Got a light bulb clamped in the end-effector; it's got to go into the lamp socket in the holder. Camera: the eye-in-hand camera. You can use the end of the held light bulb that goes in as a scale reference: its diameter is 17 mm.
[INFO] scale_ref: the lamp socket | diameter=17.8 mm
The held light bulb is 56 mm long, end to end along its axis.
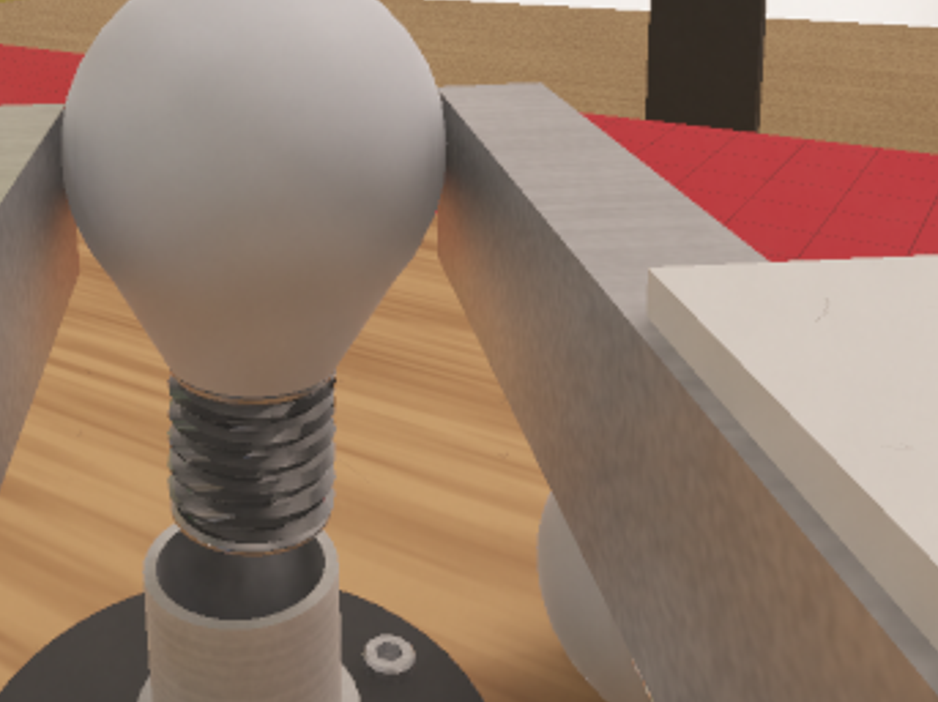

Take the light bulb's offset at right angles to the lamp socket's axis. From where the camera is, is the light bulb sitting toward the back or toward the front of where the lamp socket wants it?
front
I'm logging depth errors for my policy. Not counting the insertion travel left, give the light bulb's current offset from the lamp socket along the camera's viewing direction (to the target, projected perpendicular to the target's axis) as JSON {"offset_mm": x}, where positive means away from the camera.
{"offset_mm": -2.4}
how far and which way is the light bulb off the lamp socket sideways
1.4 mm right
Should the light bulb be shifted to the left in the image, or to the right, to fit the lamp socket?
It should be shifted to the left.
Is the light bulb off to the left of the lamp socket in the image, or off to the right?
It's off to the right.
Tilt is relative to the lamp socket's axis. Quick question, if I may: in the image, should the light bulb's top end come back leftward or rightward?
It should come back 2.7° leftward.
